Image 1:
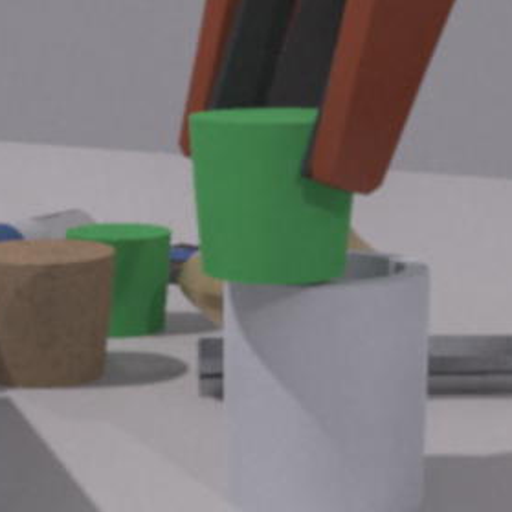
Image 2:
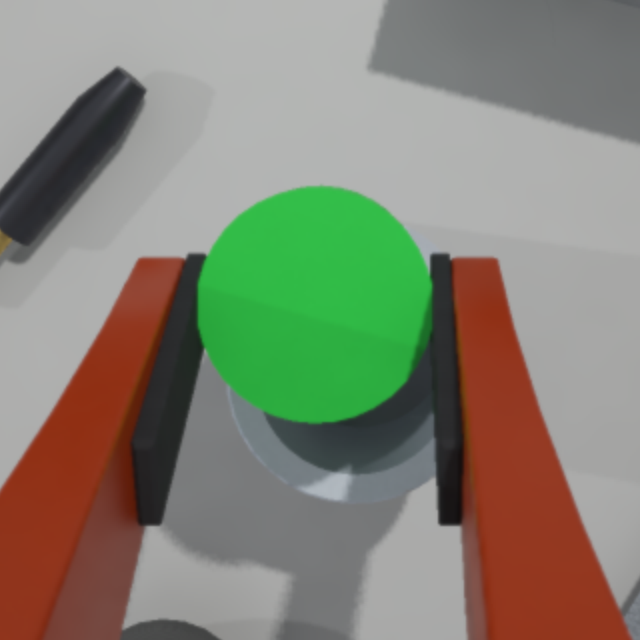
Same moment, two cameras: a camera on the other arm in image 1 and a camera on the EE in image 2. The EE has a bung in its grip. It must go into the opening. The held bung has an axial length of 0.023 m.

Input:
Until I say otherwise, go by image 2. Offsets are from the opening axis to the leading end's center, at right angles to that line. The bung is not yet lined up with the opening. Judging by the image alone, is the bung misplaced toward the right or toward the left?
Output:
Toward the left
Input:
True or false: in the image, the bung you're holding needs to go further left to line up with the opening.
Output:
False
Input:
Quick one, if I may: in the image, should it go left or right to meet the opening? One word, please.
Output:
right
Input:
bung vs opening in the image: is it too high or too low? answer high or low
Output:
high
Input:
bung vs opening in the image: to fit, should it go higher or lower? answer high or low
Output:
low
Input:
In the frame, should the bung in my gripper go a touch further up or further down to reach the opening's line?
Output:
down
